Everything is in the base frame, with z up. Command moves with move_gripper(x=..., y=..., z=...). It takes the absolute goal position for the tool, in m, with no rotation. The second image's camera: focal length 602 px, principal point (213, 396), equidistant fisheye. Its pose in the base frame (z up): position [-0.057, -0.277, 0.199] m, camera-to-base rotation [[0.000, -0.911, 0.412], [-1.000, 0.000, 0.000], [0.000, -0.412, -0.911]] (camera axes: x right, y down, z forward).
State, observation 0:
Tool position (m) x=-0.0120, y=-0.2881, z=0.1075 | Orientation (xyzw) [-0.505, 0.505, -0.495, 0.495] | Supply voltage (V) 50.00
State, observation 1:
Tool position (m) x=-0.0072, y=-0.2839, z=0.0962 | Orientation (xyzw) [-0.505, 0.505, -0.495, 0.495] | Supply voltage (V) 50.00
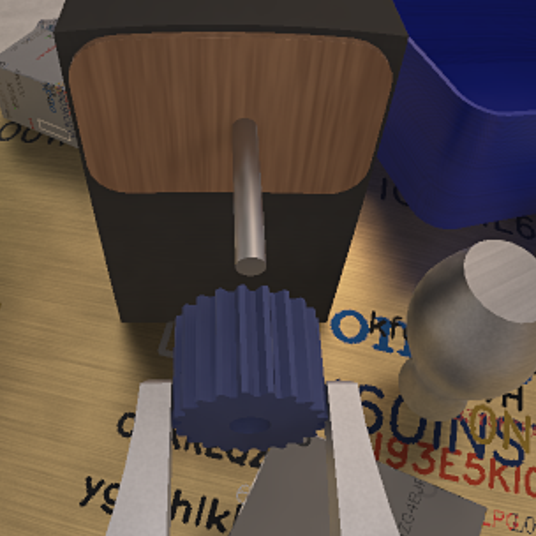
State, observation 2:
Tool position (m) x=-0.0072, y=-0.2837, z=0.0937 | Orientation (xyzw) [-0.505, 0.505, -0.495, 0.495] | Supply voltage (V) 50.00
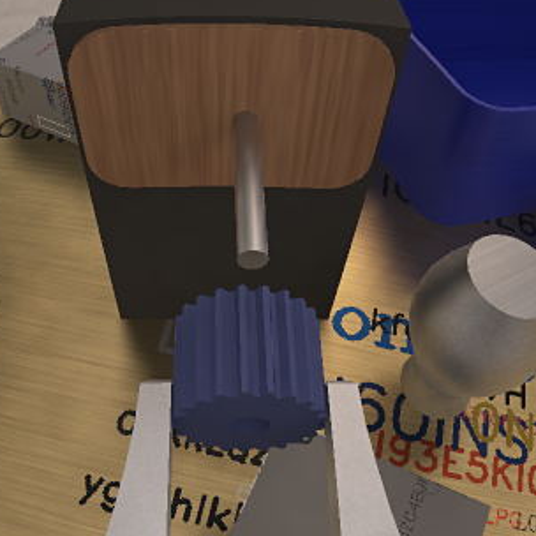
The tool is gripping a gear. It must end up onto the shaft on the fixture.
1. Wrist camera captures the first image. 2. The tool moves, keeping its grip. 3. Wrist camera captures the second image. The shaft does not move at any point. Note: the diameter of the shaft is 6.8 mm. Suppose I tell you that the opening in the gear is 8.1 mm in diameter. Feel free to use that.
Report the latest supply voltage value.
50.00 V
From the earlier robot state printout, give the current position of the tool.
x=-0.0072, y=-0.2837, z=0.0937
